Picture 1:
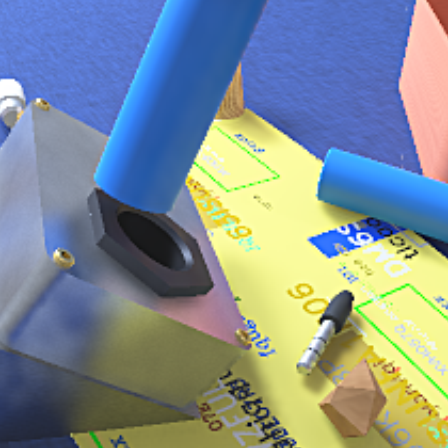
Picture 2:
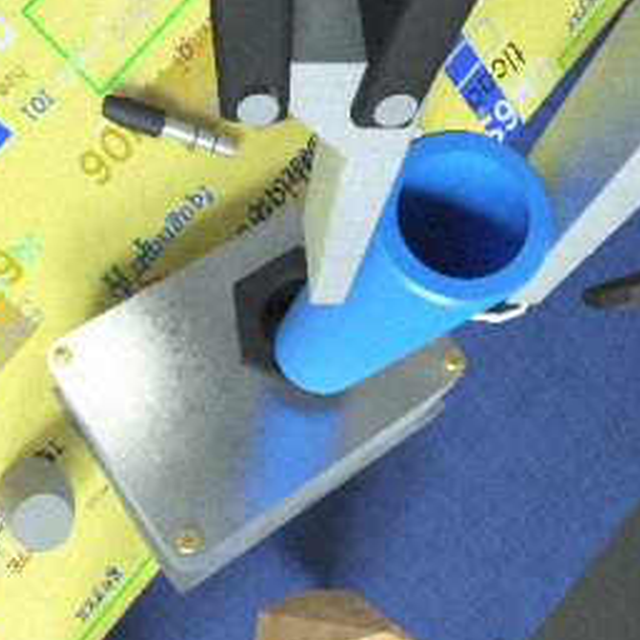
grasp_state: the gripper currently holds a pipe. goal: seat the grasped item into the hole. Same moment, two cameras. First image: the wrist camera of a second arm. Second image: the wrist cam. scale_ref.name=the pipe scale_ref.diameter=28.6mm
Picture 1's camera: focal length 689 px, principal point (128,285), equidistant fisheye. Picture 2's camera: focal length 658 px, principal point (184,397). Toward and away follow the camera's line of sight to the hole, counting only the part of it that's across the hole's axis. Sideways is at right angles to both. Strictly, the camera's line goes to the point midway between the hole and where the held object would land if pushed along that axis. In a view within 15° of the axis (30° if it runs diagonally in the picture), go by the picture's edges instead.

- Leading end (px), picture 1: (134,190)
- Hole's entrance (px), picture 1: (155,236)
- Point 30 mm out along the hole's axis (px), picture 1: (209,171)
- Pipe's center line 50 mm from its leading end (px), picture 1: (193,53)
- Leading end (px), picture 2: (322,346)
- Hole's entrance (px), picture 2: (308,314)
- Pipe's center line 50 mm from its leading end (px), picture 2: (372,299)
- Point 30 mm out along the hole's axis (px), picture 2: (328,261)
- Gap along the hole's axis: 8.3 mm
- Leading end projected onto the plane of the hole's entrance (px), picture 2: (317,357)
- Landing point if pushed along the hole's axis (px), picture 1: (119,208)

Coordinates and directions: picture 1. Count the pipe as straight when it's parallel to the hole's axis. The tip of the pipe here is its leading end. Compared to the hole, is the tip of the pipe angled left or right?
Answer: Right.

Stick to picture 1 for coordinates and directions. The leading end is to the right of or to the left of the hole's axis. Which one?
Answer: Left

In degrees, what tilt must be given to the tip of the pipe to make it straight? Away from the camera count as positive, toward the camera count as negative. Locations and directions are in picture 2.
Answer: -12.7°

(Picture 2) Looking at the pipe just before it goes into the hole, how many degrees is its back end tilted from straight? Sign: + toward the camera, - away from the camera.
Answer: +12.7°

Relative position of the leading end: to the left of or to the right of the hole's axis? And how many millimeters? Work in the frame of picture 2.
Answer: Right, 7.4 mm
